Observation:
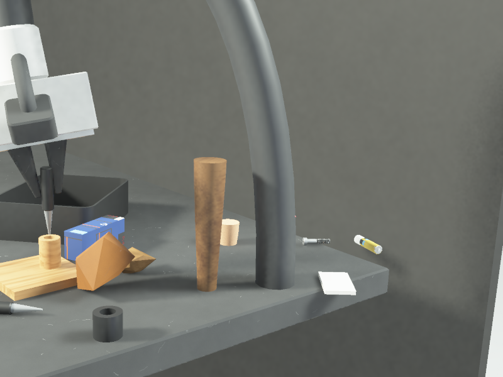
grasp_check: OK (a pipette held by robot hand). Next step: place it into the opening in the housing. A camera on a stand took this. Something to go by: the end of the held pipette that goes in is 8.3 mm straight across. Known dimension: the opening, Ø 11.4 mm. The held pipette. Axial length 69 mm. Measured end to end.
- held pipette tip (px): (49, 234)
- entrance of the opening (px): (49, 237)
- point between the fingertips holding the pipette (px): (48, 195)
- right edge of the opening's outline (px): (55, 237)
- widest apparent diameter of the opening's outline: 12 px
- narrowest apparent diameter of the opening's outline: 3 px
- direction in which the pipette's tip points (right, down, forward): [-0.04, 0.96, 0.29]
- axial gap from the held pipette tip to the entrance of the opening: 5.5 mm
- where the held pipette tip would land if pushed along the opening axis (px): (49, 240)
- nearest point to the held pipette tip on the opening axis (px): (49, 232)
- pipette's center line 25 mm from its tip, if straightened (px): (48, 210)
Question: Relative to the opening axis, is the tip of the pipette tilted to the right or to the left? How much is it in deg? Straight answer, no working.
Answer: right, 1 degree
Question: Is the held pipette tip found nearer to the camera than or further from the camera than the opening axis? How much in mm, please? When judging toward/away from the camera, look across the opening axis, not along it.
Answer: Can't tell exactly from this view: probably between 20.0 mm nearer and 5.0 mm nearer. A closer look or another angle would help.
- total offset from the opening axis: 9.3 mm
